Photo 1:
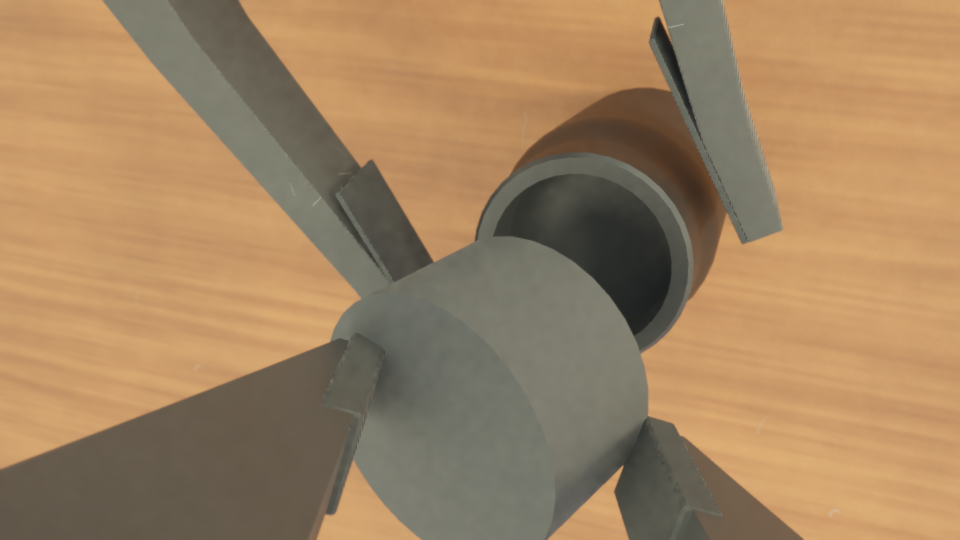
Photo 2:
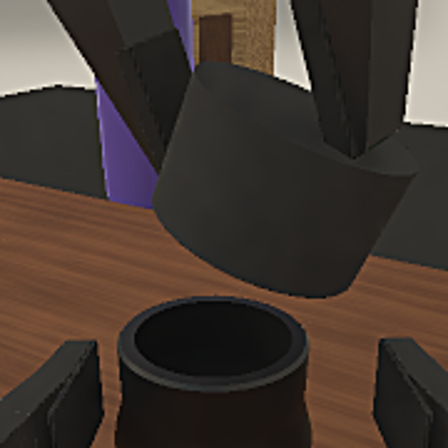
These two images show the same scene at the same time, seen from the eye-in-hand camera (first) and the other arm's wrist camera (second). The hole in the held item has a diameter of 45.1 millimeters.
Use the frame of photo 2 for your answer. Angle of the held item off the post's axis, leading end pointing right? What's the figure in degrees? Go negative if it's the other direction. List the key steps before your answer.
Leading end at (254, 234)
20 mm back along its center line: (292, 150)
If it were straight, that would be at (258, 142)
The difference has a component of 34.4 px right
At about 4.84 px/mm, that's 34.4 / 4.84 = 7.1 mm
Its tail end leans asin(7.1 / 20) = 21° that way, so its leading end points left
Answer: -21
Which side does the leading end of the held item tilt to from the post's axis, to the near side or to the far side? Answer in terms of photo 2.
far side
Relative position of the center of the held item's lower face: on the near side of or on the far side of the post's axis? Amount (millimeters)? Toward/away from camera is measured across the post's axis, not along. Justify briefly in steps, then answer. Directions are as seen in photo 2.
Photo 2: leading end at (254, 234), post at (213, 335)
Photo 1: leading end at (531, 362), post at (578, 264)
Let g be the gap along the axis, d the offset away from photo 2's camera, and s the offset to the right in photo 2
s ≈ 9.1 mm
In photo 2 it looks 22.5 mm out along the axis: 0.88 g + 0.48 d - 0.02 s = 22.5
In photo 1 it looks 3.6 mm across the axis (right is positive): 0.86 d - 0.52 s = 3.6
Solving: g = 20.5 mm, d = 9.7 mm
Answer: far side, 9.7 mm
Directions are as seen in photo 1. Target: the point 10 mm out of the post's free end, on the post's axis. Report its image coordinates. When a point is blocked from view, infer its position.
(566, 280)
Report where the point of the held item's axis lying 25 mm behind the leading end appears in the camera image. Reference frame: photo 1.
(440, 426)
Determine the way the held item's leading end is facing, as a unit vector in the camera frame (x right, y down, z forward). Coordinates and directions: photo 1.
[0.63, -0.34, 0.70]
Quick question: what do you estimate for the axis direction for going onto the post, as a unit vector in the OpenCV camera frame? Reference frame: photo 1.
[0.32, -0.31, 0.90]
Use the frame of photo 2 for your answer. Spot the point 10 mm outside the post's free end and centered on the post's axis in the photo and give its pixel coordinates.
(213, 295)
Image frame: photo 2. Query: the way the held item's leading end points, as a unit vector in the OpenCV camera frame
[-0.34, 0.73, 0.59]
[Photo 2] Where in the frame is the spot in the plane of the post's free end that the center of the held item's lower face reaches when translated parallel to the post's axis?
(251, 316)
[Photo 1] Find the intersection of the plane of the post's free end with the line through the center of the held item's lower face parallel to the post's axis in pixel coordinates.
(558, 321)
